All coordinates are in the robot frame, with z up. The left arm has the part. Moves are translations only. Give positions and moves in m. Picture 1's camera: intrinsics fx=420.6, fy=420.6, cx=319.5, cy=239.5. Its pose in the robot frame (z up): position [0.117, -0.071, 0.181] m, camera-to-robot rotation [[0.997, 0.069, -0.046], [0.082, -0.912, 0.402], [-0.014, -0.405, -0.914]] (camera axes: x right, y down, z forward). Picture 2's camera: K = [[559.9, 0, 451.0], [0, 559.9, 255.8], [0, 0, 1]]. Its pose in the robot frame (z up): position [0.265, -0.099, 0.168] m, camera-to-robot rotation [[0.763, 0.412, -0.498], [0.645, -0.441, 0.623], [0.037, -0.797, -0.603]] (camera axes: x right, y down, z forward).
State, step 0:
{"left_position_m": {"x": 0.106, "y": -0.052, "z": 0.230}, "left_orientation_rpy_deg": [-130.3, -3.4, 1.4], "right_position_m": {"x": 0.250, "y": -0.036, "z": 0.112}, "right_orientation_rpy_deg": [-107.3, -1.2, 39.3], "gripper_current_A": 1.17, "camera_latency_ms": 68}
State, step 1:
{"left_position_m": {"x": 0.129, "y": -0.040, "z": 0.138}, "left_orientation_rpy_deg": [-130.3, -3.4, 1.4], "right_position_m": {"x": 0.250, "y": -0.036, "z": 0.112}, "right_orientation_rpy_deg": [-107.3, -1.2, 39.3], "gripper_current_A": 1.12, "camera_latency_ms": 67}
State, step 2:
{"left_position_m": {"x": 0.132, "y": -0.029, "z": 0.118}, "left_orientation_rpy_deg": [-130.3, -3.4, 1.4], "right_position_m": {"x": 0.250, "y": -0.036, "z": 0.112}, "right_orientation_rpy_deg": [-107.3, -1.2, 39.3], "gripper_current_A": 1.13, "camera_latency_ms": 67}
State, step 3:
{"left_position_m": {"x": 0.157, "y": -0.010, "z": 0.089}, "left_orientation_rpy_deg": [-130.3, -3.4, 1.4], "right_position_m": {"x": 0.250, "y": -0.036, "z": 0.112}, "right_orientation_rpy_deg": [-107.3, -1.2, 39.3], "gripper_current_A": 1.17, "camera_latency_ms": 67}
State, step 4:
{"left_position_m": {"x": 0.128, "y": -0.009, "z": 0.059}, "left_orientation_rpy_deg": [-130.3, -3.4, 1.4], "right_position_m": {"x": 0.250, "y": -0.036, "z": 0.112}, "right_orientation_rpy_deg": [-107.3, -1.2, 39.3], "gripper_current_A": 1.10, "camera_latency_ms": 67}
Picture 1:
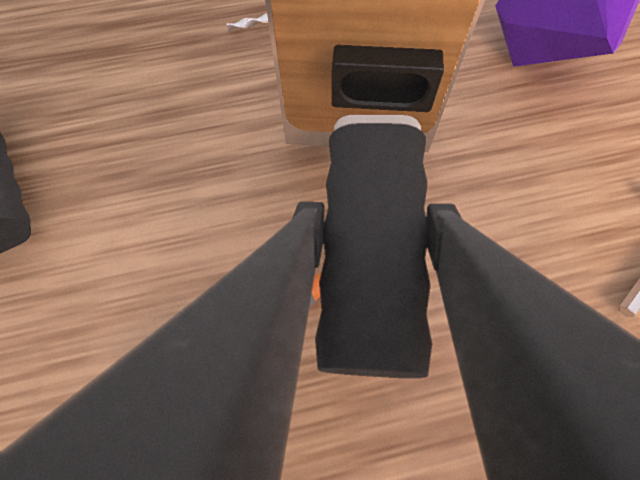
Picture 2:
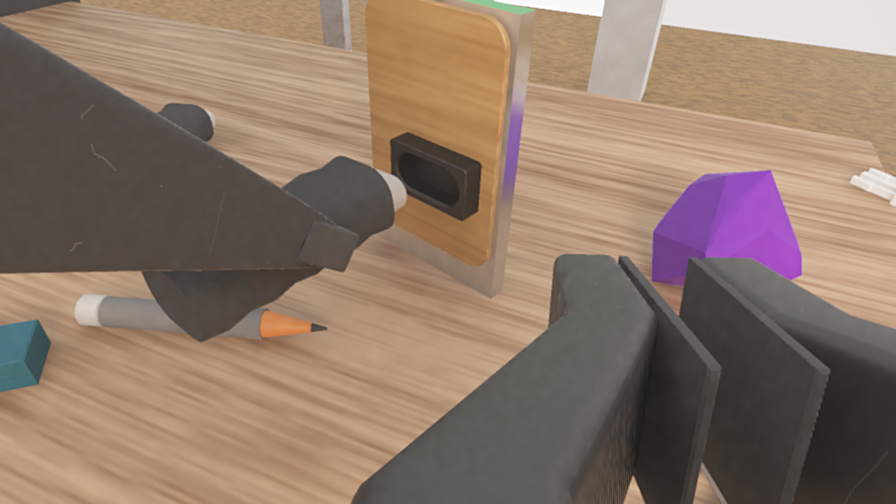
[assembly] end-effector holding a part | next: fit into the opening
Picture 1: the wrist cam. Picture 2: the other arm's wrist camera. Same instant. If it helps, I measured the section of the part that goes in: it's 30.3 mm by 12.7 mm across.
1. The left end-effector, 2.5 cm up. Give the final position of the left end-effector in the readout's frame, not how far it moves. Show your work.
Now at {"x": 0.128, "y": -0.009, "z": 0.059}
Move by {"x": 0.000, "y": 0.000, "z": 0.025}
x: 0.128 + 0.000 = 0.128
y: -0.009 + 0.000 = -0.009
z: 0.059 + 0.025 = 0.084
Final answer: {"x": 0.128, "y": -0.009, "z": 0.084}
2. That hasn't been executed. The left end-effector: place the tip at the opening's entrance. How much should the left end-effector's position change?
{"x": 0.003, "y": 0.023, "z": -0.007}
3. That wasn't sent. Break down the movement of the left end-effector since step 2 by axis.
{"x": -0.004, "y": 0.020, "z": -0.059}
